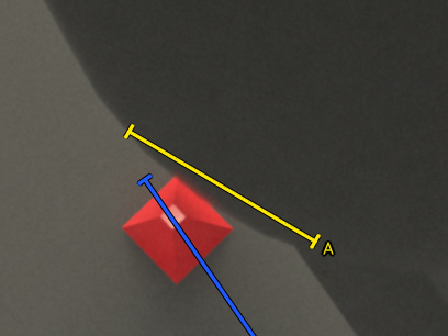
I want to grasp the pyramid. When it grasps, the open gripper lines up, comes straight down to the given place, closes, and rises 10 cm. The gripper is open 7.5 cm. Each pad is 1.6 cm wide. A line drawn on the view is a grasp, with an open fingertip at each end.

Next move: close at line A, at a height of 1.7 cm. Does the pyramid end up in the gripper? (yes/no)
no
